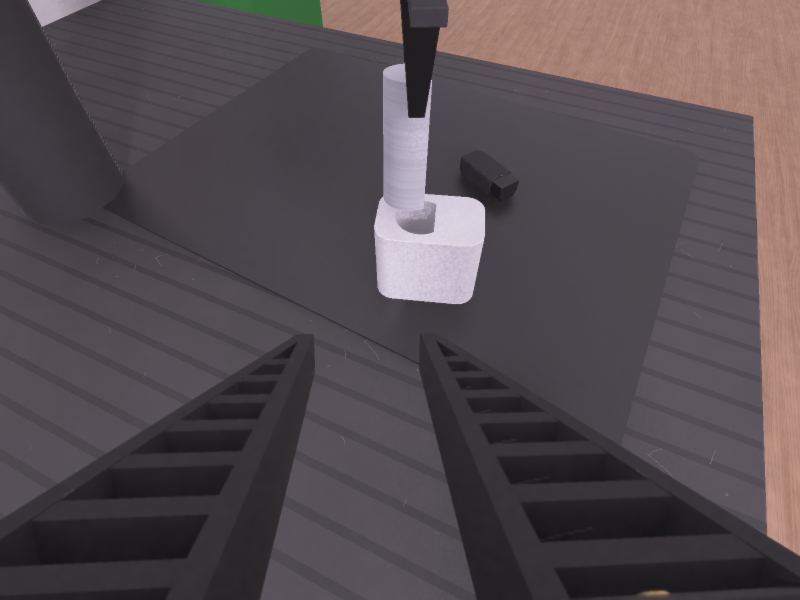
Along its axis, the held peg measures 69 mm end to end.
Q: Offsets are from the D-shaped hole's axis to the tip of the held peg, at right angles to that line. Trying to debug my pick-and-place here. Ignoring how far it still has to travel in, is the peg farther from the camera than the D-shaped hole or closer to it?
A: Farther
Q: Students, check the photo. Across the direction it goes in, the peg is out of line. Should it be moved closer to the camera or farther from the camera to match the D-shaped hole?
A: Closer
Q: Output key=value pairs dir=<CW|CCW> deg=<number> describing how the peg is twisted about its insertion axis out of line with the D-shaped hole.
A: dir=CCW deg=8.3
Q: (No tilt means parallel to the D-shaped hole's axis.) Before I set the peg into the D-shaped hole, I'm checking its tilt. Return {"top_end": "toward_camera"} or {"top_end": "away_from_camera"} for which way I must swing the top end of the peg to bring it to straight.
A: {"top_end": "toward_camera"}
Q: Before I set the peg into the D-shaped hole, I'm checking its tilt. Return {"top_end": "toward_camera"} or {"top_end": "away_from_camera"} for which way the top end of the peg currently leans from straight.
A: {"top_end": "away_from_camera"}
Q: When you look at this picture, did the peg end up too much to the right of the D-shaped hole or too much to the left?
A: left
